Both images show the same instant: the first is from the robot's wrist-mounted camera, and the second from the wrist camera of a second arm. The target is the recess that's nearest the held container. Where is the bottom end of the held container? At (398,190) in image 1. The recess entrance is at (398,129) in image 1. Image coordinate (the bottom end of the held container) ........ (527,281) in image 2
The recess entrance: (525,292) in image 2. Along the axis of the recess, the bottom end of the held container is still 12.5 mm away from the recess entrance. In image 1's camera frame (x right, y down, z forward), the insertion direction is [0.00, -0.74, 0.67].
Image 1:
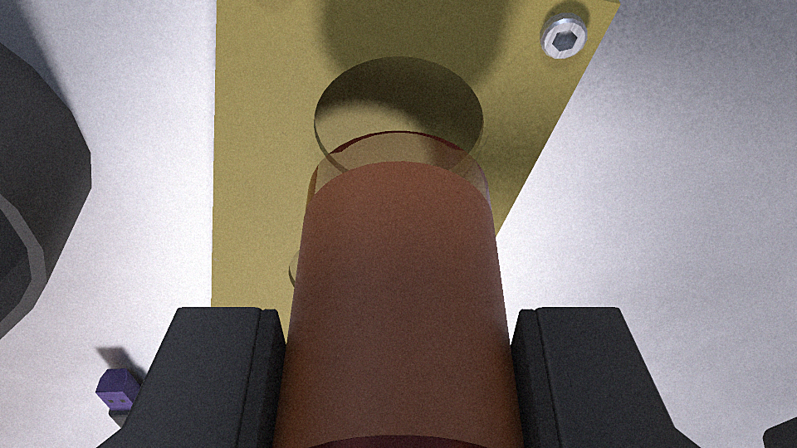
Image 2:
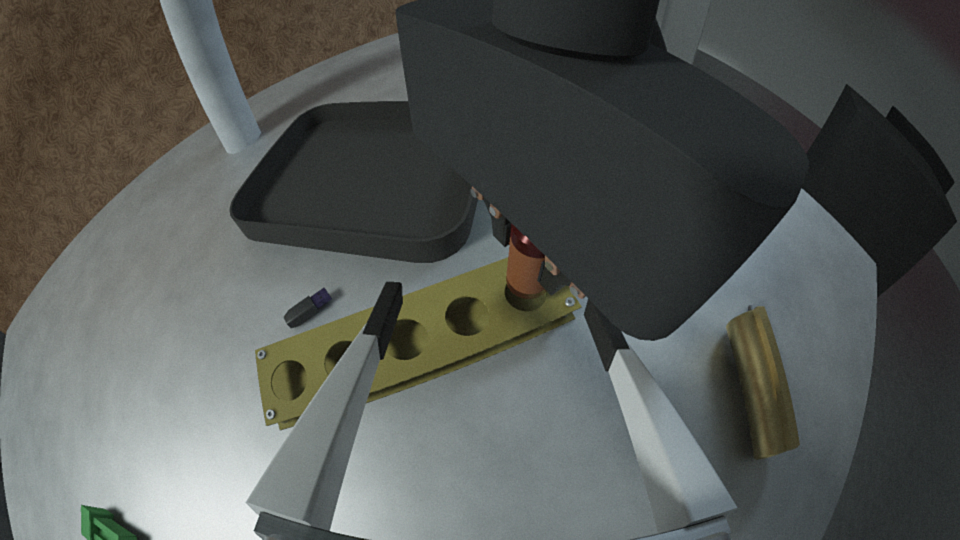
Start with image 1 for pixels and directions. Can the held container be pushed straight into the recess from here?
Yes. It's lined up and straight, so slide it straight in.
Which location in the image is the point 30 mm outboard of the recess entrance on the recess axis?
(398,291)
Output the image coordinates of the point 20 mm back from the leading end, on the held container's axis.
(398,311)
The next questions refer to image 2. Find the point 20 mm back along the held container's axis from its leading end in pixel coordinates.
(531,261)
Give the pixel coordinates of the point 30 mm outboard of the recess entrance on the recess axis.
(531,263)
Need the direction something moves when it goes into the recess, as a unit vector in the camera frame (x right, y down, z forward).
[0.01, 0.55, 0.84]
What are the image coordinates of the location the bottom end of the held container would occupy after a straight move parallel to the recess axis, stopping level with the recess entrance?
(525,292)
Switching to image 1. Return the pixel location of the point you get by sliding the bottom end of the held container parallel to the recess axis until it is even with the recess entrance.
(398,131)
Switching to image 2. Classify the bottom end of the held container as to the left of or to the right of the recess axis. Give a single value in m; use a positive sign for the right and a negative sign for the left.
0.000
